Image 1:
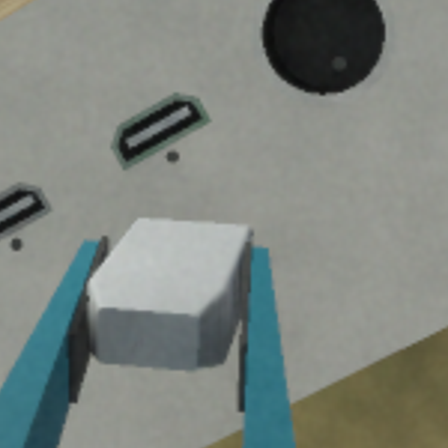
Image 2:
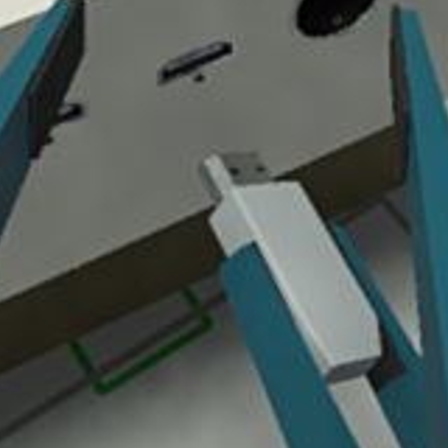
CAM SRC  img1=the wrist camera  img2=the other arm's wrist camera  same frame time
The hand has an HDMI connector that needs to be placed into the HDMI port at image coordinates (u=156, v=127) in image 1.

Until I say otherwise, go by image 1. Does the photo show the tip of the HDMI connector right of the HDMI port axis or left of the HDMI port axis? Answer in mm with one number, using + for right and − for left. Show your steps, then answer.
Tip at x=202, y=236, HDMI port at x=156, y=127
Gap along the axis ≈ 11.0 mm
Pushed straight in, it lands at x=216, y=224
Its miss has a component of 59.3 px right
Scale that way ≈ 6.32 px/mm
Offset = 59.3 / 6.32 = 9.4 mm
Final answer: 9.4

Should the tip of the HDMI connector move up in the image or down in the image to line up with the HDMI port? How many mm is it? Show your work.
Tip at x=202, y=236, HDMI port at x=156, y=127
Gap along the axis ≈ 11.0 mm
Pushed straight in, it lands at x=216, y=224
Its miss has a component of 94.5 px down in the image
Scale that way ≈ 6.41 px/mm
Offset = 94.5 / 6.41 = 14.7 mm
Final answer: 14.7 mm up

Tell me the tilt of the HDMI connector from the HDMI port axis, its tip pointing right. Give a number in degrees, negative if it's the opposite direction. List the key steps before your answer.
Tip at x=202, y=236
30 mm back along its center line: x=167, y=301
If it were straight, that would be at x=156, y=281
The difference has a component of 10.8 px right
At about 7.99 px/mm, that's 10.8 / 7.99 = 1.4 mm
Its back end leans asin(1.4 / 30) = 3° that way, so its tip points left
Final answer: -3

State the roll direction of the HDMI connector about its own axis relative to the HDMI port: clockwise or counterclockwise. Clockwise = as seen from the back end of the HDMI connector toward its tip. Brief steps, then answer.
Across its tip, its midline runs from x=155, y=233 to x=250, y=240
Matched to the HDMI port, that would run from x=162, y=258 to x=243, y=214
So it's rolled about 32° clockwise
Final answer: clockwise

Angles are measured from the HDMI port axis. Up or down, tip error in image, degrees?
Up 5°

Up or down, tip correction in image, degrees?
Down 5°
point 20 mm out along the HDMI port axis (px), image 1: x=124, y=141
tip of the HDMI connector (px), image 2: x=231, y=159
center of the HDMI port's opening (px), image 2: x=197, y=59
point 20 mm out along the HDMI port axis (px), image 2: x=246, y=140
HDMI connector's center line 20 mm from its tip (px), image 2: x=281, y=251
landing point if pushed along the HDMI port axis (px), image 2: x=205, y=116

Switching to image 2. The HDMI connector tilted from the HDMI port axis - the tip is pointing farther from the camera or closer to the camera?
closer

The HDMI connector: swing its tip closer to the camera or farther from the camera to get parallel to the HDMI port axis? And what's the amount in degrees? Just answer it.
5° farther
